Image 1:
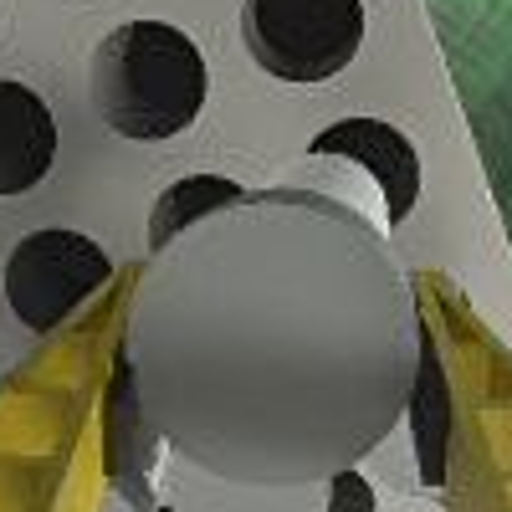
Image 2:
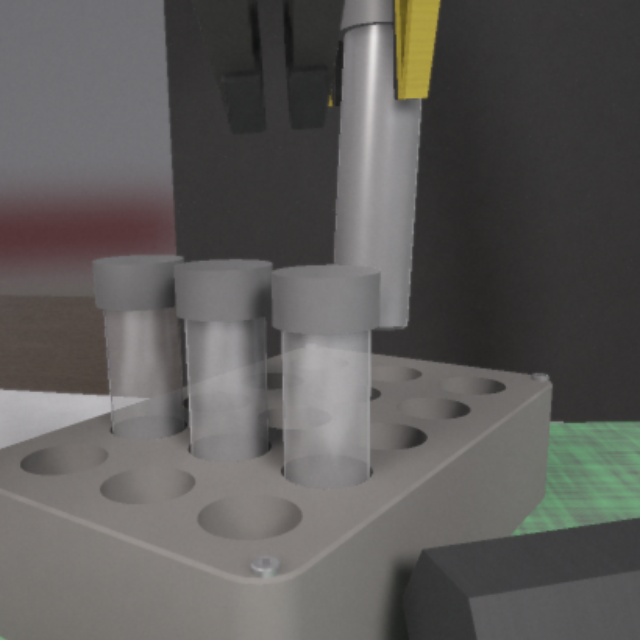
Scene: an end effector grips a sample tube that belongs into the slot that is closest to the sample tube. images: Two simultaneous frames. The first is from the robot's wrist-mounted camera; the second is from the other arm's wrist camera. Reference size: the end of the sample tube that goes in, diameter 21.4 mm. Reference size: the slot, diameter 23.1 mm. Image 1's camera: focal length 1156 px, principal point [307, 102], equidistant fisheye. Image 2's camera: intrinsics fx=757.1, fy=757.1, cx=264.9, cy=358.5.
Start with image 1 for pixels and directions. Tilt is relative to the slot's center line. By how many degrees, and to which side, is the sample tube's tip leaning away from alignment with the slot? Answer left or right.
3 degrees, right
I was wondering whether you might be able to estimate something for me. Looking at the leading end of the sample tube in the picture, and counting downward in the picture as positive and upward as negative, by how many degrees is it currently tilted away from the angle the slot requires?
+6°
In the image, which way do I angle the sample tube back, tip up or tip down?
Tip up
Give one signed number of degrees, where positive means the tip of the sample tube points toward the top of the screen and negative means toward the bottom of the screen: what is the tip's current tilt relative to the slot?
-6
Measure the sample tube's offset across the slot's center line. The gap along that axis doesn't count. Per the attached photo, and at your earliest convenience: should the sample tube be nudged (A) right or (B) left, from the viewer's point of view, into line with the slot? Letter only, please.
A
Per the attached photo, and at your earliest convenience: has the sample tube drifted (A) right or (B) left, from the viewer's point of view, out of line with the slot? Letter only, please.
B
